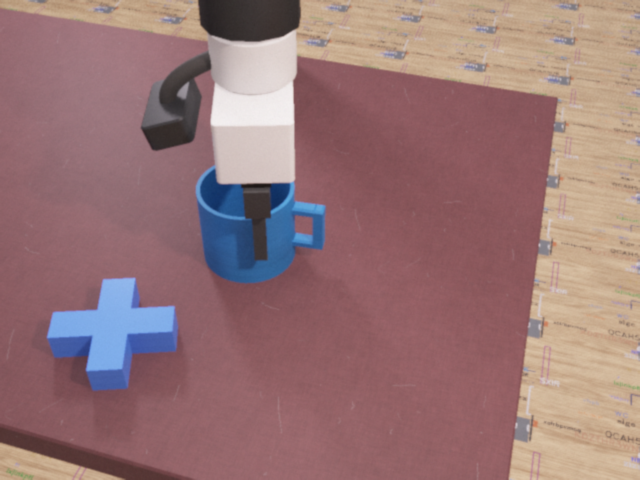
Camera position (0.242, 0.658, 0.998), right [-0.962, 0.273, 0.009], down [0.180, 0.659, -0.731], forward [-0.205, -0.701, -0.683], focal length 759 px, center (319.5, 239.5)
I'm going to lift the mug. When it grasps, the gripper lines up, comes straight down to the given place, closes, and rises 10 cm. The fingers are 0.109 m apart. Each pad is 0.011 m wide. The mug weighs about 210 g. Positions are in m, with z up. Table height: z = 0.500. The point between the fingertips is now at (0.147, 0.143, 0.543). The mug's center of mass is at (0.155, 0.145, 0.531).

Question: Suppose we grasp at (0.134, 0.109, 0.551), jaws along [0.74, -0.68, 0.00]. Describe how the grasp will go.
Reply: A finger catches its edge, and pushes it aside.
